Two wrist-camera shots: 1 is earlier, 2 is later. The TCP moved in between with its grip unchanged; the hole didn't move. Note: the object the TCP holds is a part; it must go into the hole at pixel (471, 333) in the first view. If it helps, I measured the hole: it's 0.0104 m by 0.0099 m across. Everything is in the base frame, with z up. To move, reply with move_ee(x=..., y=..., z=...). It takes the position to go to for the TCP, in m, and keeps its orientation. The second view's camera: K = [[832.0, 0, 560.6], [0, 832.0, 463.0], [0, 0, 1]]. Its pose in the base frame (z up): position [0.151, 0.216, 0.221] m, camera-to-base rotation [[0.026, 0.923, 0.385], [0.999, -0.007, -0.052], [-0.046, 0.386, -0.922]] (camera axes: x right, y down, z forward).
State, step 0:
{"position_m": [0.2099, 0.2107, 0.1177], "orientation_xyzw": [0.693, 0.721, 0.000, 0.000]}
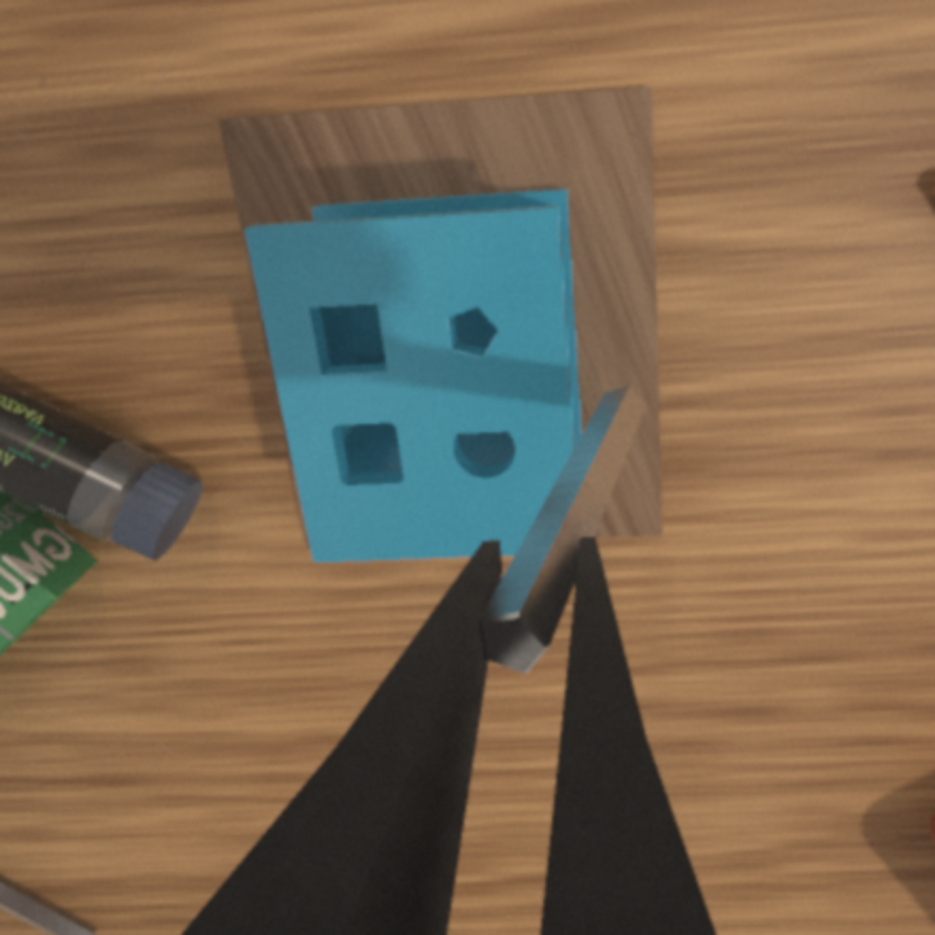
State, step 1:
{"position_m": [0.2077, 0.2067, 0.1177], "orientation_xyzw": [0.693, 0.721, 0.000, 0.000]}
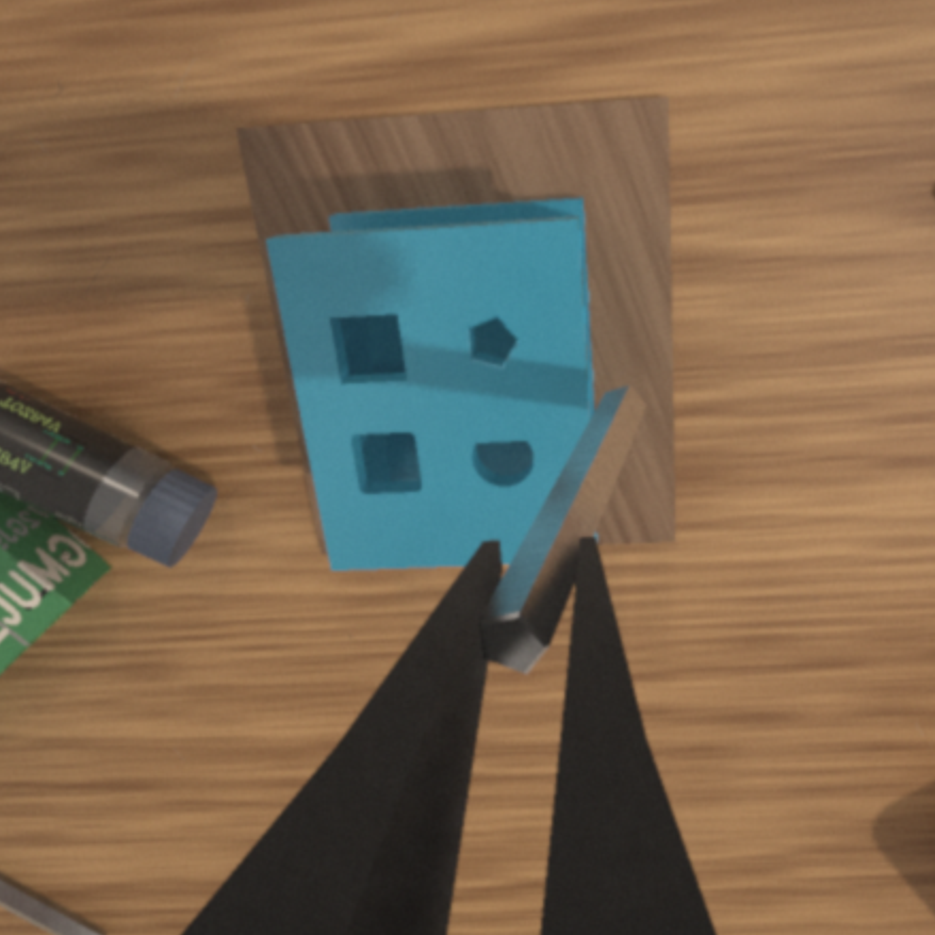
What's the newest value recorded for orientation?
[0.693, 0.721, 0.000, 0.000]
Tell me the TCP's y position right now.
0.2067 m
